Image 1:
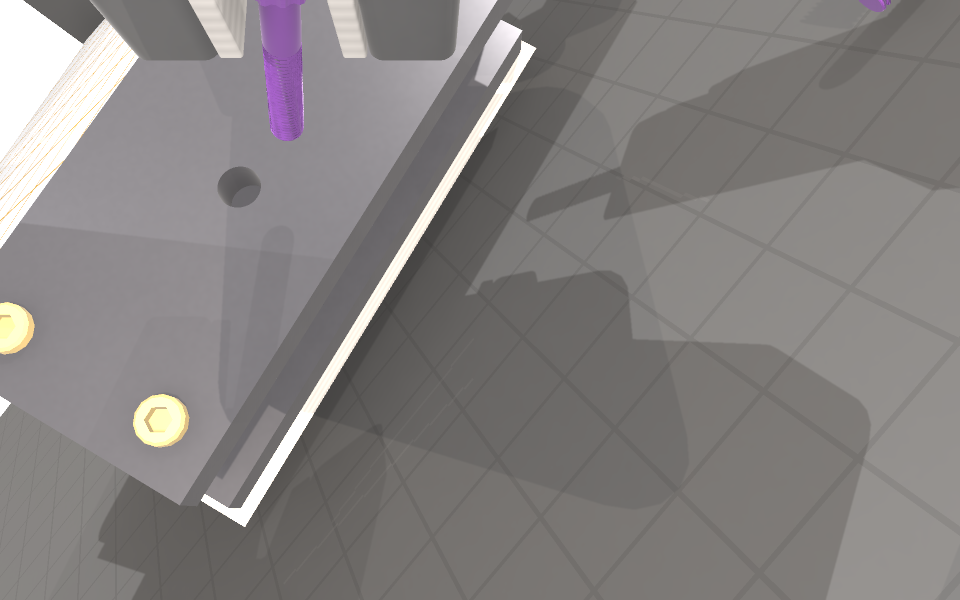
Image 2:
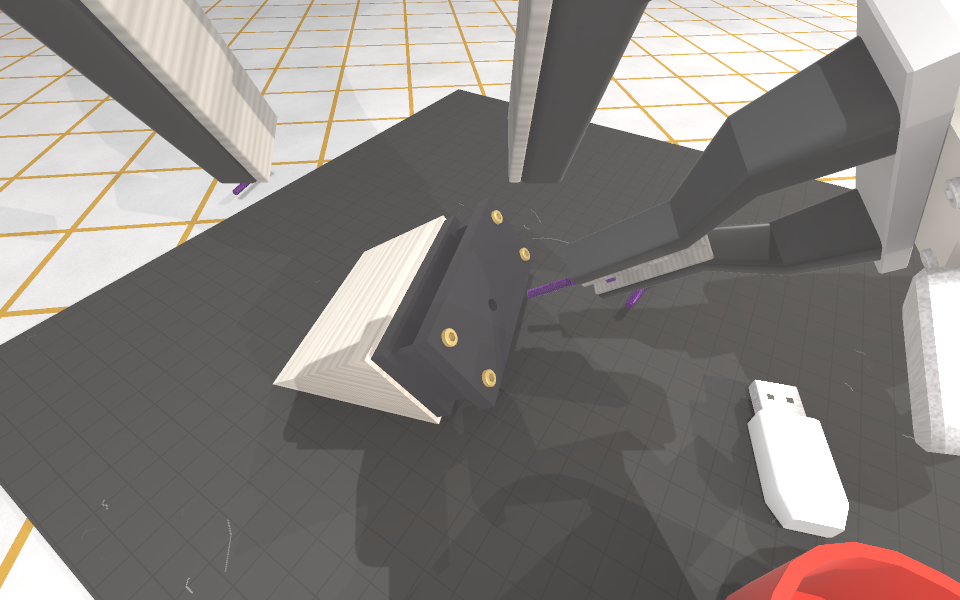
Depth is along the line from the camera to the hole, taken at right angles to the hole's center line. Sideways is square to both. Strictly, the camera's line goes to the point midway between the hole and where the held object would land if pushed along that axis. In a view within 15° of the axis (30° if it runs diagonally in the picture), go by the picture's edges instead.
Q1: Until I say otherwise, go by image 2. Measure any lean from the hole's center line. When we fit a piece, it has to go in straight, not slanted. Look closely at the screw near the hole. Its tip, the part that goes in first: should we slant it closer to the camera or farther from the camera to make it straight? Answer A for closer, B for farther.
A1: B
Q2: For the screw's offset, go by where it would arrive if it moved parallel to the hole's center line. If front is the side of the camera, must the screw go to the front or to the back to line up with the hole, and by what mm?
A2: To the front, 6.8 mm.
